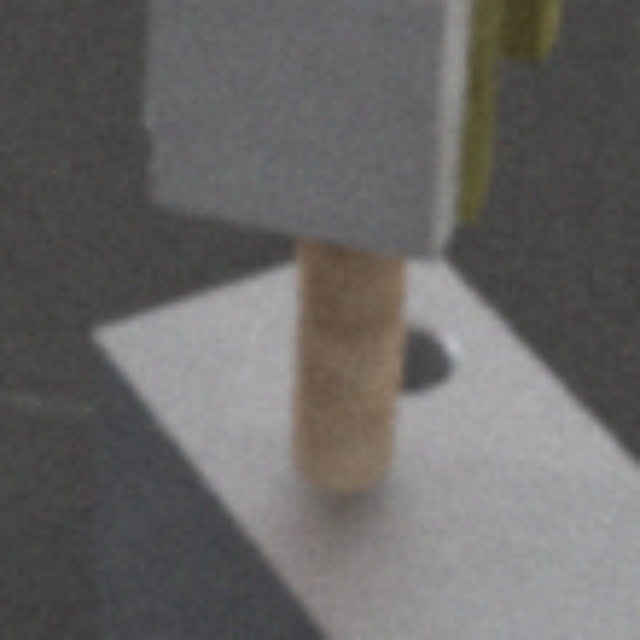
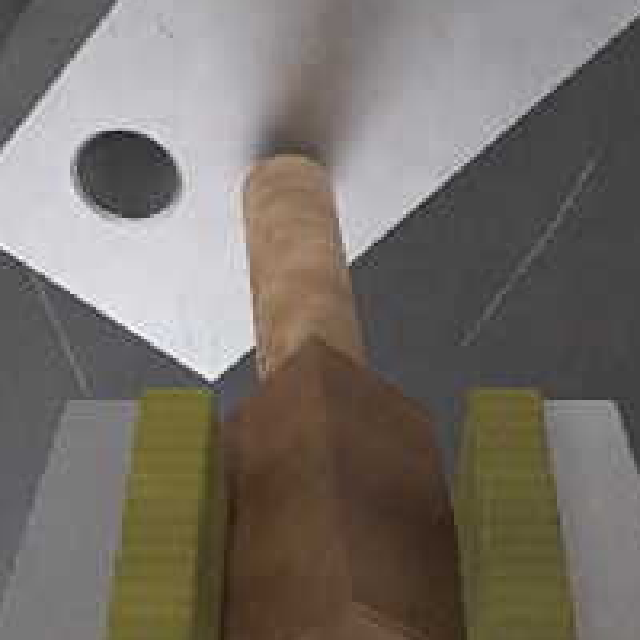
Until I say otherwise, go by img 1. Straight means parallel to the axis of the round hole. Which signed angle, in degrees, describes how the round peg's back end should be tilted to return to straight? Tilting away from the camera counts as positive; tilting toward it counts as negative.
+7°

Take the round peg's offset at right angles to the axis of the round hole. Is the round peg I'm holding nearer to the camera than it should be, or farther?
It's nearer than it should be.

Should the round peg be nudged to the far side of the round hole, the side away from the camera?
Yes

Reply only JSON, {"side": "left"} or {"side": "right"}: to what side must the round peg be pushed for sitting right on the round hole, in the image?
{"side": "right"}
